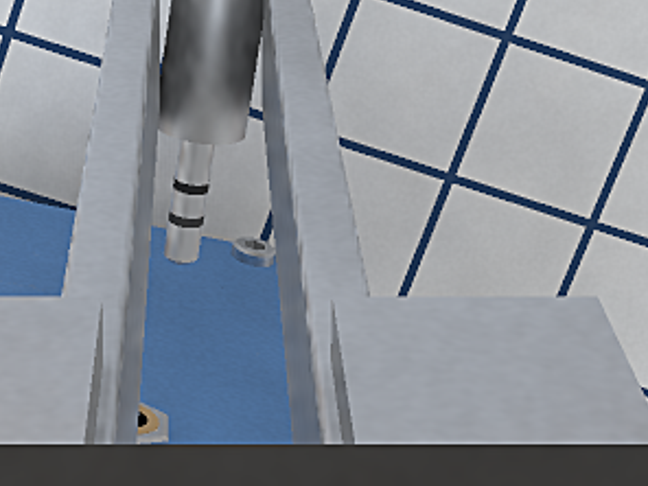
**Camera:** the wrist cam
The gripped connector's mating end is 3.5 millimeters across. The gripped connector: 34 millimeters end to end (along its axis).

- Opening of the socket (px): (128, 417)
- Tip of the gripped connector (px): (179, 260)
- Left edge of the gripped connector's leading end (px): (167, 258)
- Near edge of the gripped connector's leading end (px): (178, 264)
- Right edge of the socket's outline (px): (147, 422)
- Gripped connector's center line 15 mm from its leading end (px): (201, 119)
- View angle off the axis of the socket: 63°
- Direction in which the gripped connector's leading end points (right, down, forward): [-0.14, 0.96, 0.23]
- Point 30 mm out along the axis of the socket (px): (189, 151)
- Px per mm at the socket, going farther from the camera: 4.5
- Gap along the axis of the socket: 19.4 mm
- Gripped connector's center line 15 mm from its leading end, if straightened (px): (212, 121)
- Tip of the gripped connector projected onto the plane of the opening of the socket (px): (139, 432)
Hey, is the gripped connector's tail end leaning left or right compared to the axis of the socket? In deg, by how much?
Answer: 4° left
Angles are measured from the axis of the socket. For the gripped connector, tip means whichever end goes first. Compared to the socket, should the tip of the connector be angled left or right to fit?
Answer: Left.
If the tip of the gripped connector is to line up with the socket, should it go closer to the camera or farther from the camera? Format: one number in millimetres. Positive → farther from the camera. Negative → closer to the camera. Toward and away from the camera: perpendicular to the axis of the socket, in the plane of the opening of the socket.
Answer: 2.5
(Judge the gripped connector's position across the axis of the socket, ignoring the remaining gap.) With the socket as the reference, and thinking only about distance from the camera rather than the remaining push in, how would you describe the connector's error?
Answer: Closer to the camera than the target
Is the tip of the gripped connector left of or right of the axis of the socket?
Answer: Right
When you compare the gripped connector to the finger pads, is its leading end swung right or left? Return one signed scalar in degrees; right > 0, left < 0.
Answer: -8
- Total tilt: 4°
